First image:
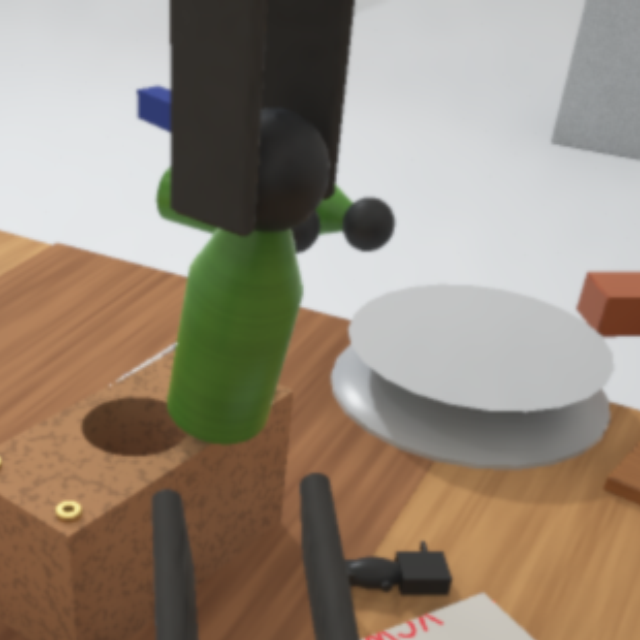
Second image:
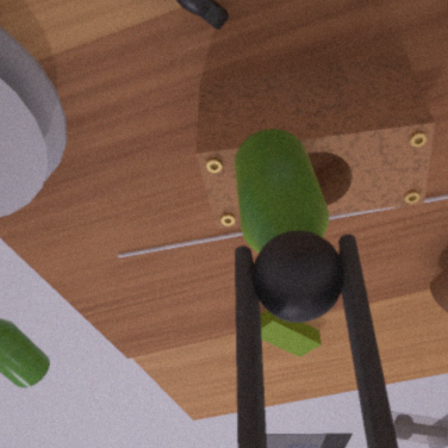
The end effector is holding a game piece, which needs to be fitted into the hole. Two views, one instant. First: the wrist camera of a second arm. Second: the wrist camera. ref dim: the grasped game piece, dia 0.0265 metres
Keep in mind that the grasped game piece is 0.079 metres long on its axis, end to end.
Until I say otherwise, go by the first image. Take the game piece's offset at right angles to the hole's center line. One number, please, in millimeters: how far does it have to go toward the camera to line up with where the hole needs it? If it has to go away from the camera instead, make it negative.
+2.2 mm
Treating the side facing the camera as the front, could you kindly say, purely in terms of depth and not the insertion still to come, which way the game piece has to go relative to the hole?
Toward the front
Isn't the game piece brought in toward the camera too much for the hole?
No
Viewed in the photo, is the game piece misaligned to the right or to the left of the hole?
Right
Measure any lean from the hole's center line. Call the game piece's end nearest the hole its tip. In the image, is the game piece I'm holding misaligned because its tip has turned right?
No
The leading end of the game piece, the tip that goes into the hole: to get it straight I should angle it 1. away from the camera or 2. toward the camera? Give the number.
2
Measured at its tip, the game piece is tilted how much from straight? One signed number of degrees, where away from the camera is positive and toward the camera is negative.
+12.5°
